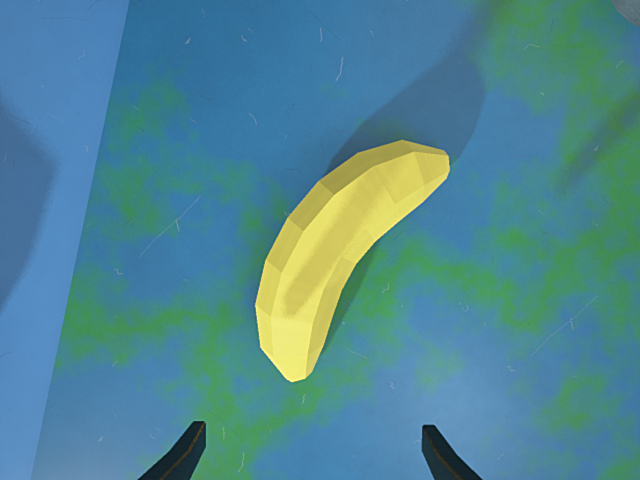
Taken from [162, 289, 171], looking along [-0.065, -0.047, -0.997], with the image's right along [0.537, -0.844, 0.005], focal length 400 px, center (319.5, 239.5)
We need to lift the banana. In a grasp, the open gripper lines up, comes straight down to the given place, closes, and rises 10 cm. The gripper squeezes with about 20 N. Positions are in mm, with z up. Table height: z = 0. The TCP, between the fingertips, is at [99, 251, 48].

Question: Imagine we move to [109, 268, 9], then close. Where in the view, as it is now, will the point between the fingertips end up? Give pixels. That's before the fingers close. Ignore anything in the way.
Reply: [293, 342]

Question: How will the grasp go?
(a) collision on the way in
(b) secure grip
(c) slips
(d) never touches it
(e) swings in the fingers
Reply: b

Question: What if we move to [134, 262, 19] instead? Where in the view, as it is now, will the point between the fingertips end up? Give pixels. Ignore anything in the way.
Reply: [338, 307]

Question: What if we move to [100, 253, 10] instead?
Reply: [312, 380]
